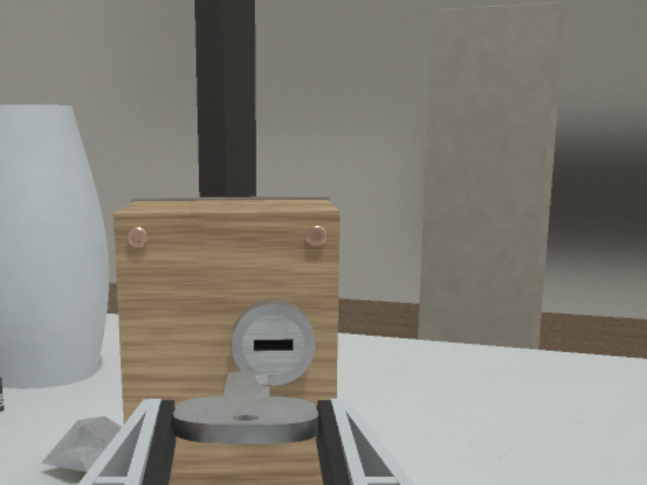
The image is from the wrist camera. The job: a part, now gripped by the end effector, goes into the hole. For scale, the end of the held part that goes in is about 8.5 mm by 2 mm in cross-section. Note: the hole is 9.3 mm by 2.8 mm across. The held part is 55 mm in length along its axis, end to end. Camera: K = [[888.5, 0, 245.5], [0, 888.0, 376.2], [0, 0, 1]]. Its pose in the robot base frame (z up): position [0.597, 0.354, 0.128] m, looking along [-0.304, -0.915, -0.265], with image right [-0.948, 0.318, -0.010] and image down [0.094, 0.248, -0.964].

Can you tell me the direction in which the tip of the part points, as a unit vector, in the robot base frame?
[-0.33, -0.94, -0.11]
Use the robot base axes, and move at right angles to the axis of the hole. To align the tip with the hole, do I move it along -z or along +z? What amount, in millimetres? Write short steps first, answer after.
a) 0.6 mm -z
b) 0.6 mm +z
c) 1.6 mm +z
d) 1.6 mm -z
Move right ≈ 5.7 mm, along [-0.95, 0.32, -0.01]
Move down in the image ≈ -1.7 mm, along [0.01, 0.00, -1.00]
z: 5.7 × -0.01 + -1.7 × -1.0 = 1.6 mm
Answer: c
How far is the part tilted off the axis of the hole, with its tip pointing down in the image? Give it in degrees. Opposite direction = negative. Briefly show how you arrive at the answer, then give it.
Tip at [248, 375]
50 mm back along its center line: [245, 426]
If it were straight, that would be at [247, 459]
The difference has a component of 32.5 px up in the image
At about 6.04 px/mm, that's 32.5 / 6.04 = 5.4 mm
Its rear end leans asin(5.4 / 50) = 6° that way, so its tip points down in the image
Answer: 6
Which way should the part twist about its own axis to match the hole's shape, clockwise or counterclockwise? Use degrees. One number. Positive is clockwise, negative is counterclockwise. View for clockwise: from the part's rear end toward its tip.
-1
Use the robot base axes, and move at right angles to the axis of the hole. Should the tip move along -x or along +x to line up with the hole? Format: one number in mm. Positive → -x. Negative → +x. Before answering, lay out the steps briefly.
Move right ≈ 5.7 mm, along [-0.95, 0.32, -0.01]
Move down in the image ≈ -1.7 mm, along [0.01, 0.00, -1.00]
x: 5.7 × -0.95 + -1.7 × 0.01 = -5.4 mm
Answer: 5.4
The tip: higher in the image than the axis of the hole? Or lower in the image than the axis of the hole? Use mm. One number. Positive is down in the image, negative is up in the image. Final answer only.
1.7
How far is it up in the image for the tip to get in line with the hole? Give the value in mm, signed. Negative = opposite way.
1.7
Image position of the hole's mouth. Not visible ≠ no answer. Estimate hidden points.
[273, 345]
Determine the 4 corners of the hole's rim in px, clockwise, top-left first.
[253, 339], [293, 339], [293, 350], [253, 351]
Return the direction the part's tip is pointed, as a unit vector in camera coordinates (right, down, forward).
[0.01, -0.16, 0.99]
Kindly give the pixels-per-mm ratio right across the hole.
4.3
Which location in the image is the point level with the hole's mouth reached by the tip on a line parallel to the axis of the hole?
[248, 352]
